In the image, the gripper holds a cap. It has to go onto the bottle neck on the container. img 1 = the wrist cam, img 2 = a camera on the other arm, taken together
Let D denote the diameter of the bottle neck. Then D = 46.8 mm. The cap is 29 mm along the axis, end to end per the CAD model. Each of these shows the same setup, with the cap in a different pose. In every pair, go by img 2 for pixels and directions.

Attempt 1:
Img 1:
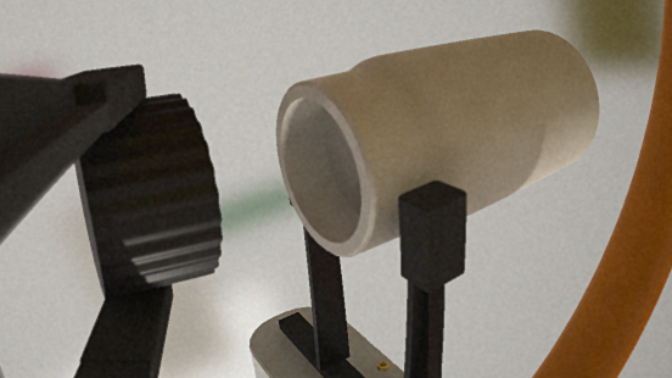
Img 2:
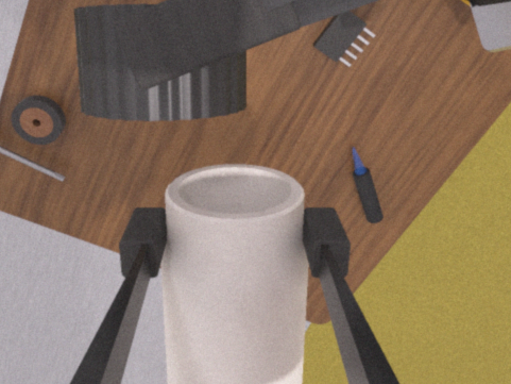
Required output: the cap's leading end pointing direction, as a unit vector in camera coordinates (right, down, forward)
[0.00, 0.98, 0.20]

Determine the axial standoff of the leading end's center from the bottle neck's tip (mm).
28 mm

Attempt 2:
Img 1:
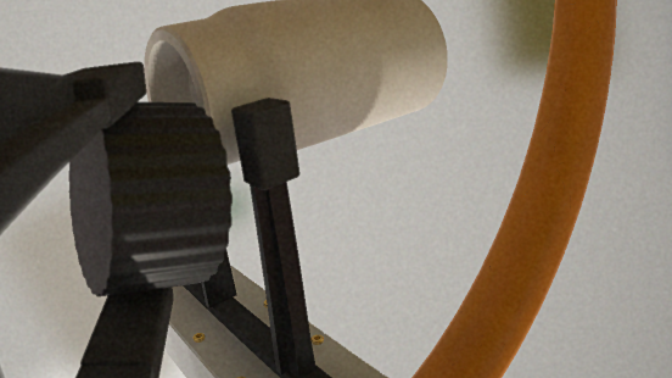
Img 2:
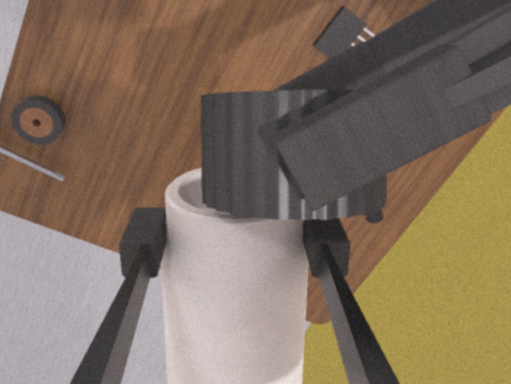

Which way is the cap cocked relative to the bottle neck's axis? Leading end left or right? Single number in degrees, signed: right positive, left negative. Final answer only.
+1

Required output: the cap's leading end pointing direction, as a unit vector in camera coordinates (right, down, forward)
[0.01, 1.00, 0.04]

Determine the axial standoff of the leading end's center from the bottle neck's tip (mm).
7 mm

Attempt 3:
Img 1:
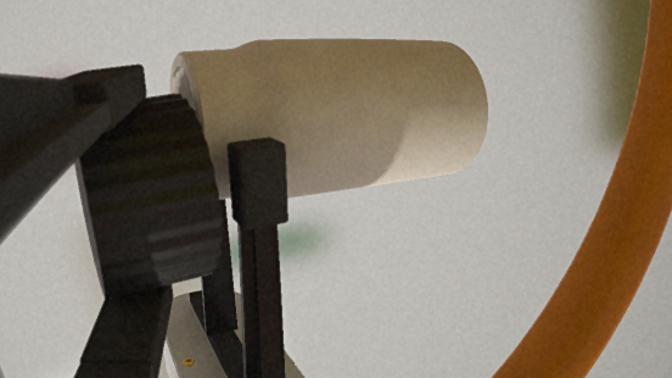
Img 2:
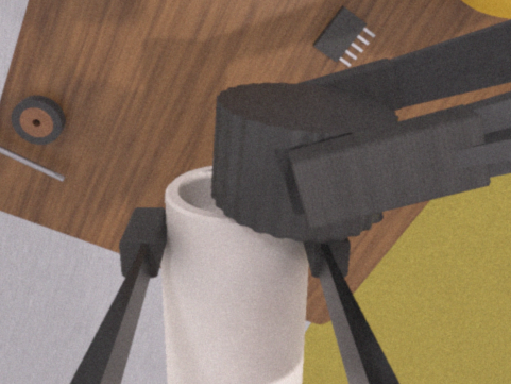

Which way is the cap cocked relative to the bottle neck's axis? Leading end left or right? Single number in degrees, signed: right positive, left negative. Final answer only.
-4

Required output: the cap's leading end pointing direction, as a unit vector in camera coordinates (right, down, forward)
[-0.07, 0.94, 0.34]

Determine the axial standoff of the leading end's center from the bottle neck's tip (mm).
3 mm

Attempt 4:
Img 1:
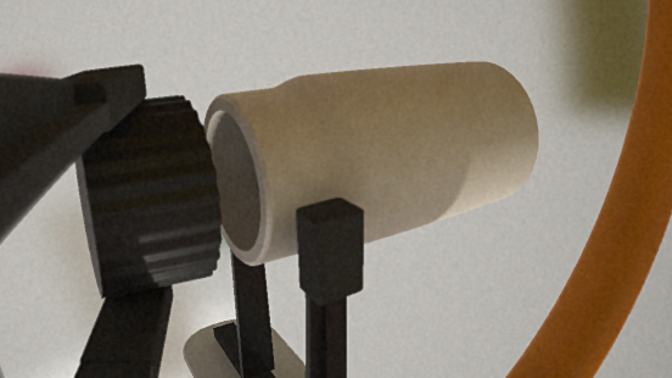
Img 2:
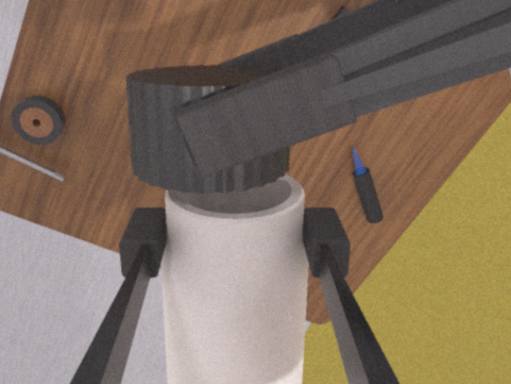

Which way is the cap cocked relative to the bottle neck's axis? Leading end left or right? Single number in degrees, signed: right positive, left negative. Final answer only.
0

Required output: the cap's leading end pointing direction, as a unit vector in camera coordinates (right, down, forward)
[0.00, 0.97, 0.26]

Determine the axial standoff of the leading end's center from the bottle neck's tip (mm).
9 mm

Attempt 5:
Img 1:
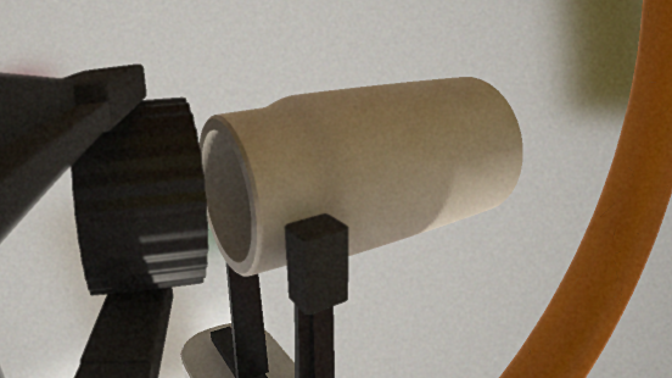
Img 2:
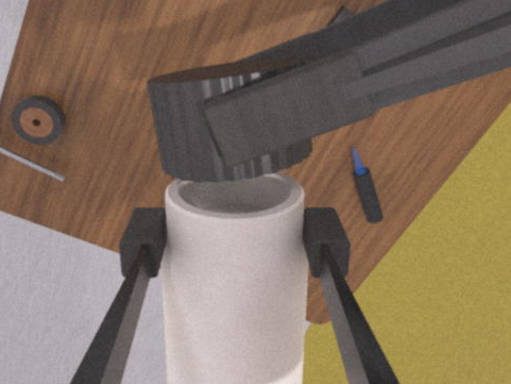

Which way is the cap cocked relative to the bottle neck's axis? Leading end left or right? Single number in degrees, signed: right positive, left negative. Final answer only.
+8

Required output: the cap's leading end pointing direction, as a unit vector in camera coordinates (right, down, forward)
[0.13, 0.96, 0.23]

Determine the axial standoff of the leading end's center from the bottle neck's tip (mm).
10 mm

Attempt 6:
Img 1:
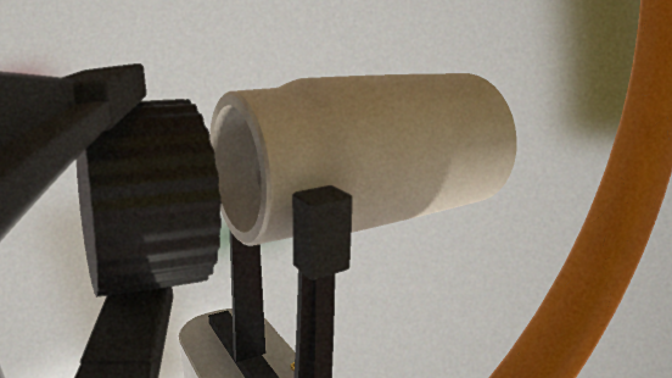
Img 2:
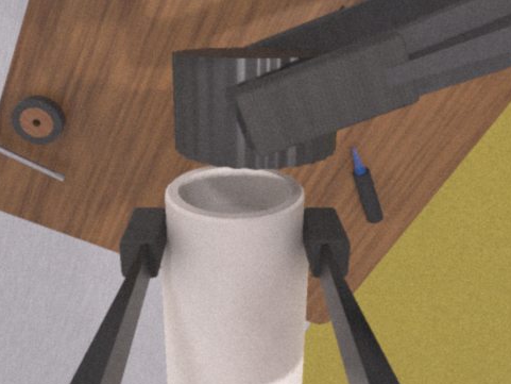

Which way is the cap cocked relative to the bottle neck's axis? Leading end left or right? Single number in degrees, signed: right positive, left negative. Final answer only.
0

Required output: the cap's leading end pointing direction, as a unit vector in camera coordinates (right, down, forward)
[0.00, 0.97, 0.25]

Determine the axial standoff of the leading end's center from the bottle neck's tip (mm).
16 mm
